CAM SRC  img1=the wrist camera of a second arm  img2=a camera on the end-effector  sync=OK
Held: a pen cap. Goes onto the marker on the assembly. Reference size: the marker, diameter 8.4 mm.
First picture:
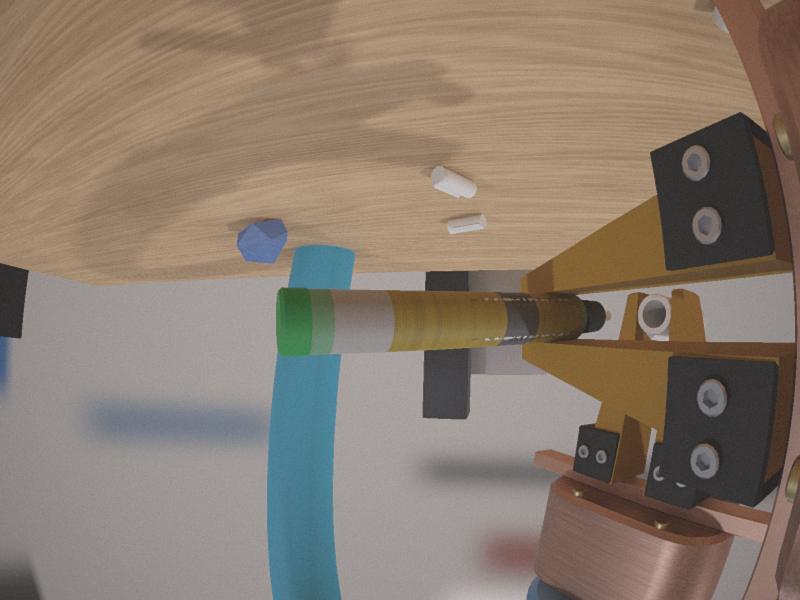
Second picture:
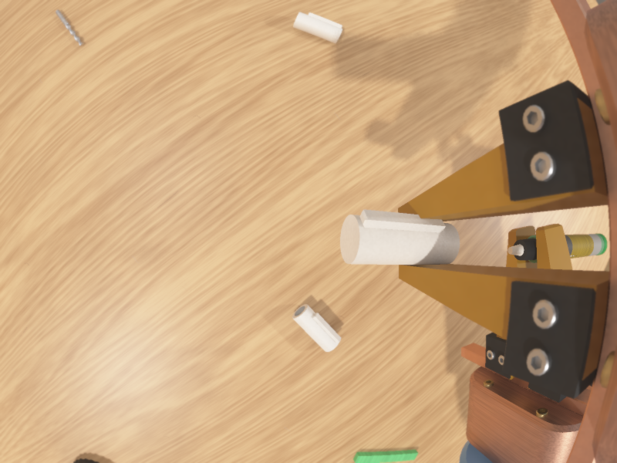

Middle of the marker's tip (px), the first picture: [607, 315]
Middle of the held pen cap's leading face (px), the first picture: [654, 313]
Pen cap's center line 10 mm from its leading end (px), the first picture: [667, 316]
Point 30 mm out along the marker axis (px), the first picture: [662, 313]
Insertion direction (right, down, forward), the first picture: [-0.93, -0.01, -0.38]
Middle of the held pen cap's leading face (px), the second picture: [446, 243]
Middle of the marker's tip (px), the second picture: [510, 250]
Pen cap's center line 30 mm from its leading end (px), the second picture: [360, 239]
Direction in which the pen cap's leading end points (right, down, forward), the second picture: [0.96, 0.05, 0.26]
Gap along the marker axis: 30 mm
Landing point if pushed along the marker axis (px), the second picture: [510, 241]
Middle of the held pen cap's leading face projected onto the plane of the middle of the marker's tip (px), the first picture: [598, 316]
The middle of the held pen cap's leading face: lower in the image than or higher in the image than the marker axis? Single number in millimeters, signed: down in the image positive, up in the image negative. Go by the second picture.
-3
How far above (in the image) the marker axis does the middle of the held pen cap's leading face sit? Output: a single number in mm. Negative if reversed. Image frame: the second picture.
3
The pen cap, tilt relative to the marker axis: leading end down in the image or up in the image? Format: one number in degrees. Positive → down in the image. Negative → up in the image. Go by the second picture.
3
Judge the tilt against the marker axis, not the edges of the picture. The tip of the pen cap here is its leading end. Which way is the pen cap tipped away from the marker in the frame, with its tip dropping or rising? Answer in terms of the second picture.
dropping
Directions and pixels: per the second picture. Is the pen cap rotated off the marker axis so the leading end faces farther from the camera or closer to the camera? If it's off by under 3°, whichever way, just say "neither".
Farther
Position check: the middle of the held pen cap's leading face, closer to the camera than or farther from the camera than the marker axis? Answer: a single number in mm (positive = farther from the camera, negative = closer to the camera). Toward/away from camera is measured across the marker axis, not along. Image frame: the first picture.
3
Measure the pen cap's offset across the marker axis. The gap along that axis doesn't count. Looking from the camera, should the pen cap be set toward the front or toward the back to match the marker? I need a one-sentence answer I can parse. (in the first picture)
It should be set toward the front.
